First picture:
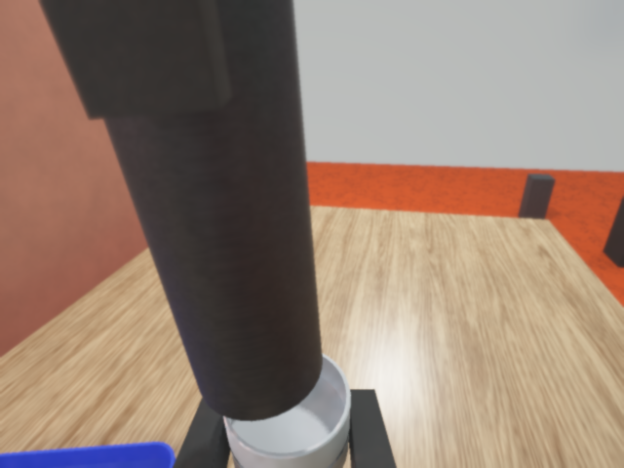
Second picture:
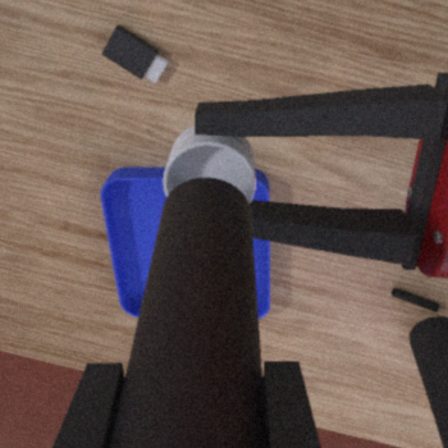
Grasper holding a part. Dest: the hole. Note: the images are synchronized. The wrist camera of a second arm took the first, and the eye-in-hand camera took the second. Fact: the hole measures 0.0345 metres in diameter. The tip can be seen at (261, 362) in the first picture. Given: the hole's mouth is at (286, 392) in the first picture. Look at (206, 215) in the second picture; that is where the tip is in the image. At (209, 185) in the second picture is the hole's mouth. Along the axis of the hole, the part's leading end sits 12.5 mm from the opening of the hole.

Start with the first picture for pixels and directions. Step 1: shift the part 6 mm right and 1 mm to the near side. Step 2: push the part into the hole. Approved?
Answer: No. Tilt the part's tail end 3 deg right, pivoting on its tip. Then make that move, and push it straight in.

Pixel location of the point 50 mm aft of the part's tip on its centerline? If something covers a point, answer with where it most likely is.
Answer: (226, 195)

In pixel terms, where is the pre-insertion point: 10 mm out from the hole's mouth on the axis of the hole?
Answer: (284, 368)

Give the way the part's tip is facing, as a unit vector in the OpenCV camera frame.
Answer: [0.07, 0.86, 0.50]

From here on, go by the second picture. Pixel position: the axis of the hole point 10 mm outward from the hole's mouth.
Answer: (207, 197)

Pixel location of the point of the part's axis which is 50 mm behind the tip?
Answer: (199, 316)

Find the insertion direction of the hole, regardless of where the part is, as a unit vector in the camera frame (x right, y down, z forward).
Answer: [0.02, -0.42, 0.91]

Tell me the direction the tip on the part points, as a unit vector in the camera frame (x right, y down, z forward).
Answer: [0.00, -0.46, 0.89]

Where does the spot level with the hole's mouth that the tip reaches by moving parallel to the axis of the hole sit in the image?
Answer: (208, 198)

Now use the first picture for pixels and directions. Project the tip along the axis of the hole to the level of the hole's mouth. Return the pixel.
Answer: (264, 392)

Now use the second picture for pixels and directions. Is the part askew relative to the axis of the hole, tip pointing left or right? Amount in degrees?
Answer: left, 2 deg
